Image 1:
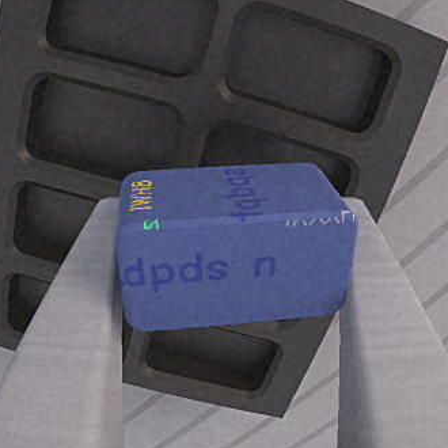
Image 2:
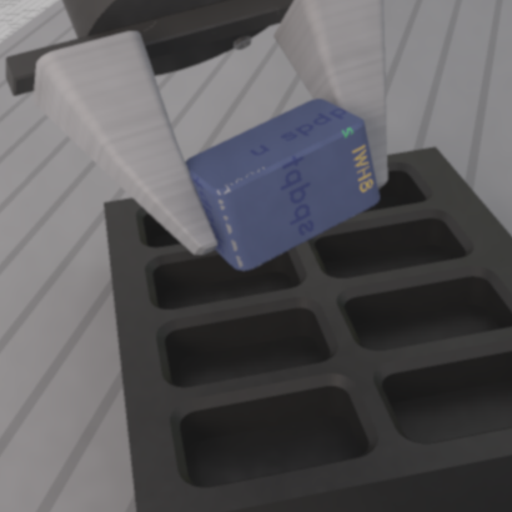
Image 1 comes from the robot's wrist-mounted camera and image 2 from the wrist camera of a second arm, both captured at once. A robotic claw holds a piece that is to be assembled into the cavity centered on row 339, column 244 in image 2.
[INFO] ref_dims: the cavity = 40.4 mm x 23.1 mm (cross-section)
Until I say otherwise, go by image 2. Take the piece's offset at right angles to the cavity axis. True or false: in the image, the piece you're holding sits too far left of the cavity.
False

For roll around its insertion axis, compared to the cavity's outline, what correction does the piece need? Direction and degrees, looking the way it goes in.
Clockwise 17°

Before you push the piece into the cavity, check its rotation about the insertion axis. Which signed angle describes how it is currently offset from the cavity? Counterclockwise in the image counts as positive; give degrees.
+17°

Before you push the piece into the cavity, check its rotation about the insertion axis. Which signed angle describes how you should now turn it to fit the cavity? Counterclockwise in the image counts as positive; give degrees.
-17°

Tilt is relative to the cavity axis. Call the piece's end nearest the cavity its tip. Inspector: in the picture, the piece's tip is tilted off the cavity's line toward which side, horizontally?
Right
